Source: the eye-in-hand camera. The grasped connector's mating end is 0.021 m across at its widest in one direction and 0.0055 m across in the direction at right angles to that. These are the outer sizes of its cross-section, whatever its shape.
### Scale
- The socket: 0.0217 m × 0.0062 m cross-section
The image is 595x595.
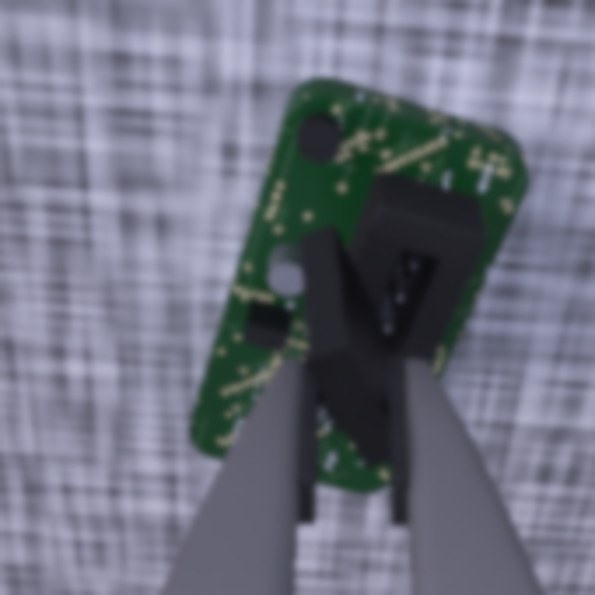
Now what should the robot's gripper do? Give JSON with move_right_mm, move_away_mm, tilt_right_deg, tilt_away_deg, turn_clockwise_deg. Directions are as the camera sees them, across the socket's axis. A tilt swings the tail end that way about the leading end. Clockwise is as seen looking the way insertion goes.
{"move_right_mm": 8.1, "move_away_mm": 6.9, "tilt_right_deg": -5, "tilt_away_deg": -7, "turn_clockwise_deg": 39}
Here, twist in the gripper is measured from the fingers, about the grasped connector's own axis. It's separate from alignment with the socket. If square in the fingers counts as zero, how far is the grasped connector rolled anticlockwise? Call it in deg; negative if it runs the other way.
21
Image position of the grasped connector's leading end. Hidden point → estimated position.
[342, 281]
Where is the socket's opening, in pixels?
[397, 311]
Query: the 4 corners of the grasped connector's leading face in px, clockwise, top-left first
[297, 235], [333, 222], [384, 324], [350, 336]
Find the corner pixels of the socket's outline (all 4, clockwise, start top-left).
[401, 246], [441, 258], [393, 371], [355, 361]
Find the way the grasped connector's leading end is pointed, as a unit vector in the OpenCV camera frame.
[-0.09, -0.72, 0.69]
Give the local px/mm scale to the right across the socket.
6.6
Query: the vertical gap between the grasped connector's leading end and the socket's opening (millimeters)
2
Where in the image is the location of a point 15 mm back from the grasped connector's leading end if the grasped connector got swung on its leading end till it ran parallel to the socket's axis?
[341, 341]
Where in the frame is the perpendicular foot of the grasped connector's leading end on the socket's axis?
[397, 320]
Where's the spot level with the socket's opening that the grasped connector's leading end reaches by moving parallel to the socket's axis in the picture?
[342, 273]
